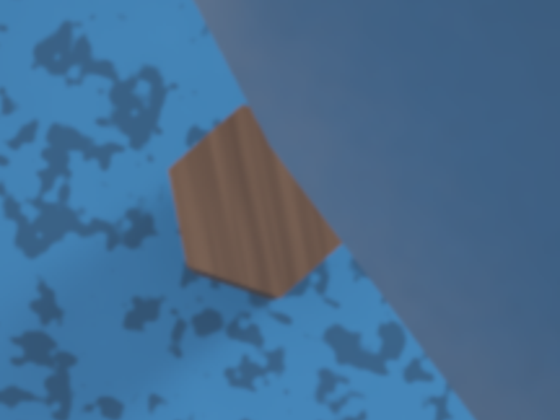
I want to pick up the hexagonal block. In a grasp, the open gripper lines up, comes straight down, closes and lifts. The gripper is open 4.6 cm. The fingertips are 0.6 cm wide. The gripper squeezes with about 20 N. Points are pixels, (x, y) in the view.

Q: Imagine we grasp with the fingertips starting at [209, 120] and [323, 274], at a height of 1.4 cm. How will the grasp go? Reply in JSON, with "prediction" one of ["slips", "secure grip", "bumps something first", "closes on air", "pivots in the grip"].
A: {"prediction": "secure grip"}
